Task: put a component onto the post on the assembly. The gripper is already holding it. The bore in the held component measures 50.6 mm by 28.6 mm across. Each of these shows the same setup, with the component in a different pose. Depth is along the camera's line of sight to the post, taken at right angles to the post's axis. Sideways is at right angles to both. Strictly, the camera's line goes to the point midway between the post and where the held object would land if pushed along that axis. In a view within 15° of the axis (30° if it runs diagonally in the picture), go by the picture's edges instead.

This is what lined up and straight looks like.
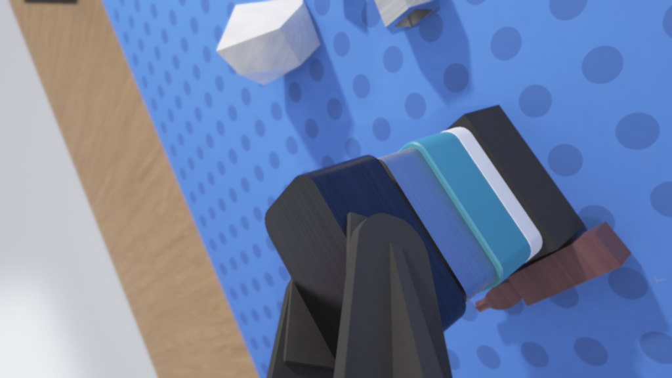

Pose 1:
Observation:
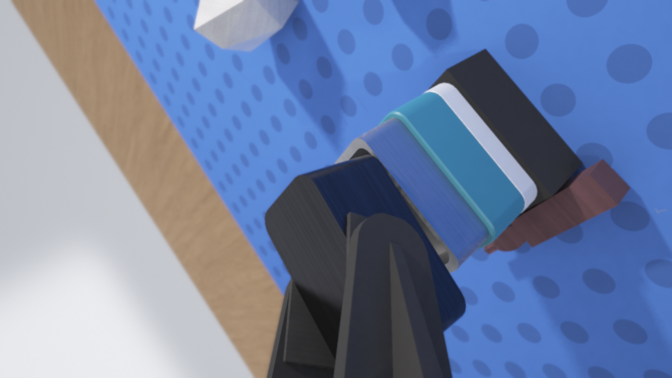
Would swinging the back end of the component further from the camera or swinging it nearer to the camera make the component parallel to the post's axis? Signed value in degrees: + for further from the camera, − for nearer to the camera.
9
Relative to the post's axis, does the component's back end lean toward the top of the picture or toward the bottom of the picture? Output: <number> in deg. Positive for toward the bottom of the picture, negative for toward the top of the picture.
-8
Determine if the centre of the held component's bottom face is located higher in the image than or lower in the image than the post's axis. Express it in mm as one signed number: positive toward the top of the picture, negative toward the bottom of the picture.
-8
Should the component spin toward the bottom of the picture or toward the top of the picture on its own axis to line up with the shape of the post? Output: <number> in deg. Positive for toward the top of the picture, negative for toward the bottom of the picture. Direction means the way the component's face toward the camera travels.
0
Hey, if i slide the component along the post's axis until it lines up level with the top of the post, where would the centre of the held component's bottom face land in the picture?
(404, 233)

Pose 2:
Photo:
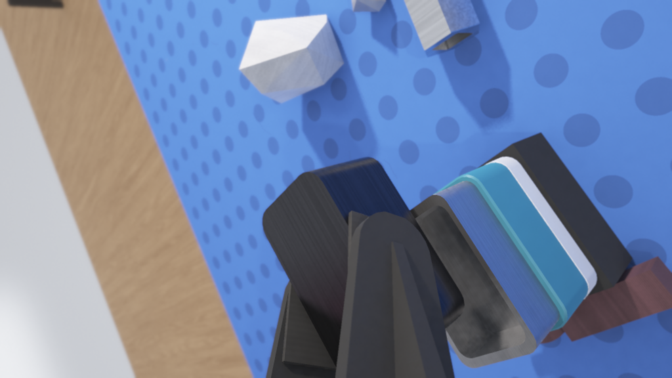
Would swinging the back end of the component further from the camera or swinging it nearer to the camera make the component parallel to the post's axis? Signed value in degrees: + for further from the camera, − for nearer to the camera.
4
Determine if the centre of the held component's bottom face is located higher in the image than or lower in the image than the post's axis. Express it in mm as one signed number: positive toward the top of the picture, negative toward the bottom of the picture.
19
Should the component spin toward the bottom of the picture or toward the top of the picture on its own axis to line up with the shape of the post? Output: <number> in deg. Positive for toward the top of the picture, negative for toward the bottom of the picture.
0
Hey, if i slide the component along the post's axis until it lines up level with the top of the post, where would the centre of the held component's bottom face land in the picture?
(398, 242)

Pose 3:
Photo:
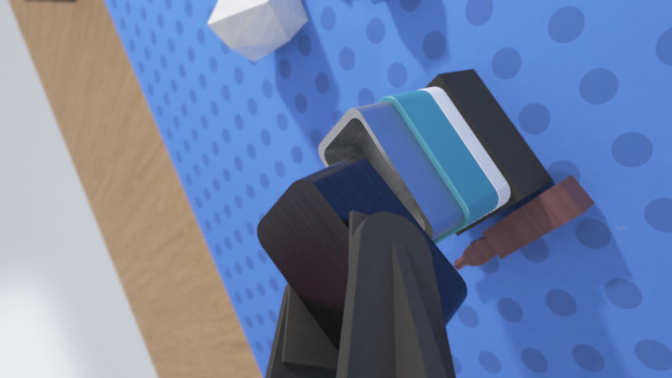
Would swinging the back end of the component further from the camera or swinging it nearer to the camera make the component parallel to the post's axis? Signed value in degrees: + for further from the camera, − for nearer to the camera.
8
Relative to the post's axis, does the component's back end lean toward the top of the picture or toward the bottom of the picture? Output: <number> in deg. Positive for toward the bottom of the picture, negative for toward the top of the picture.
6
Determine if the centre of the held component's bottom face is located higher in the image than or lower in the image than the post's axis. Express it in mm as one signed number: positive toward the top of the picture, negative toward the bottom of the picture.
-18
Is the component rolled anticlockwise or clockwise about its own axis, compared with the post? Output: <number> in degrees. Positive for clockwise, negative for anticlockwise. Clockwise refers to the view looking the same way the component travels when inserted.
-3
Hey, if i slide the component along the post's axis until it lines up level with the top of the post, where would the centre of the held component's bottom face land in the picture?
(399, 235)

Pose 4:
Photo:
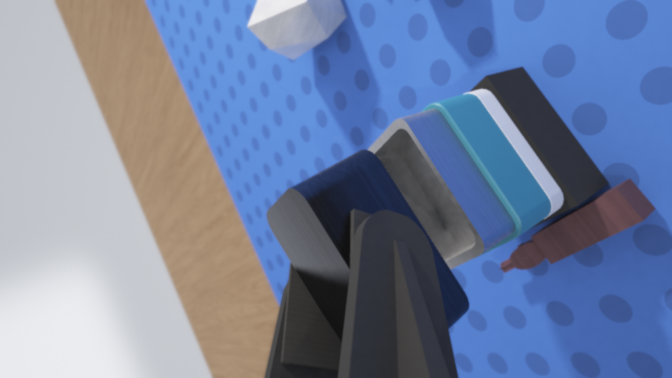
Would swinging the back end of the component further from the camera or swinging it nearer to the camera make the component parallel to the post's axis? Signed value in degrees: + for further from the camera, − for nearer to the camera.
-6
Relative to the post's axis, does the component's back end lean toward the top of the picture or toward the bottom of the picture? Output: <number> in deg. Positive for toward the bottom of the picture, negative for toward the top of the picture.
7
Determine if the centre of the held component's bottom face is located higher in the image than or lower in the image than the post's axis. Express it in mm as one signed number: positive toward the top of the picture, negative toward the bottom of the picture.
-8
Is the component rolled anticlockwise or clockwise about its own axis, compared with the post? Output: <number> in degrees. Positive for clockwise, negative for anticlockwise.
6
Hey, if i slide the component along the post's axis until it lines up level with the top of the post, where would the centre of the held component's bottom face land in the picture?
(430, 218)

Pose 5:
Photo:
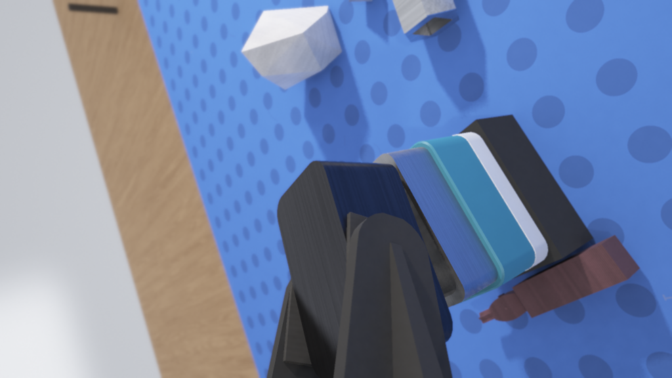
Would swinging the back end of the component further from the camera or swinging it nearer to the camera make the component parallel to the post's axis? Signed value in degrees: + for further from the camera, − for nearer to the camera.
-2
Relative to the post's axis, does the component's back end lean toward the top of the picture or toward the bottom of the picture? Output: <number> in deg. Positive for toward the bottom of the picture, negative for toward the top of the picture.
-11
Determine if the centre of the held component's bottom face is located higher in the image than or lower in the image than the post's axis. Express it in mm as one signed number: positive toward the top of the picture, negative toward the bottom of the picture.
-5
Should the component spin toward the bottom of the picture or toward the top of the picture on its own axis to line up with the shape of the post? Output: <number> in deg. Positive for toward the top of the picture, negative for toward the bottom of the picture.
0
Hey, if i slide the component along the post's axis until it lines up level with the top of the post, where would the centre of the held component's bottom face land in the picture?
(406, 252)

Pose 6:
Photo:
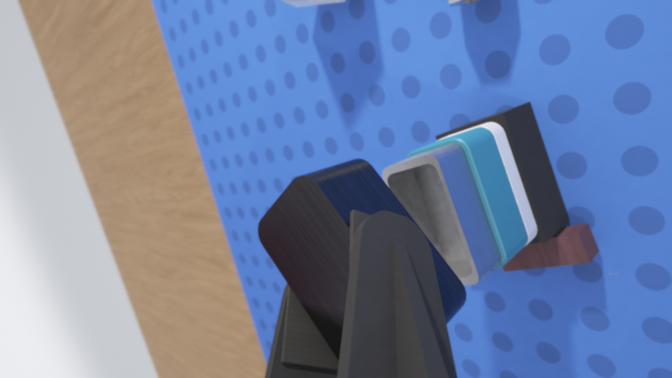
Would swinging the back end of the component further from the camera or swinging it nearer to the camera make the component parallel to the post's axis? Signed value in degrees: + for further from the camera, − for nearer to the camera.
9
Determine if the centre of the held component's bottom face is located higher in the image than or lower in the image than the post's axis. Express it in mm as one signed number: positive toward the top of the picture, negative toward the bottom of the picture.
1
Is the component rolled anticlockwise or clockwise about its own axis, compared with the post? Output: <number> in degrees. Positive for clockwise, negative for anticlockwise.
-23
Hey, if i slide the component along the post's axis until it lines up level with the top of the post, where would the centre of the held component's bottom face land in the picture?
(439, 212)

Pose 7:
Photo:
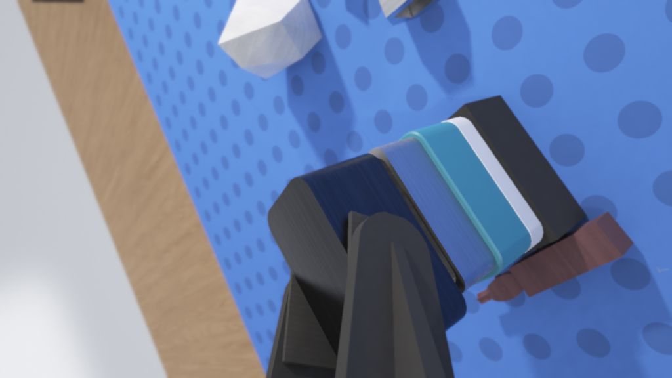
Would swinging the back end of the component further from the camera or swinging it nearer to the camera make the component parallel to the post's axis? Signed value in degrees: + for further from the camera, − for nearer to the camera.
-4
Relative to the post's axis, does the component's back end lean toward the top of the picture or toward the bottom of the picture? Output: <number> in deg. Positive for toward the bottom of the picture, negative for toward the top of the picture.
0
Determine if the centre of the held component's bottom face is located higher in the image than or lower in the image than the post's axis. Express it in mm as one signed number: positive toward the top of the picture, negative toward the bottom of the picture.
-3
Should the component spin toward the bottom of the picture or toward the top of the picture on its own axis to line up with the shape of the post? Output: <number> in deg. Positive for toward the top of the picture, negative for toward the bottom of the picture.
0
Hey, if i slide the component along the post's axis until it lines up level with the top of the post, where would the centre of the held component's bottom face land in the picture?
(400, 240)
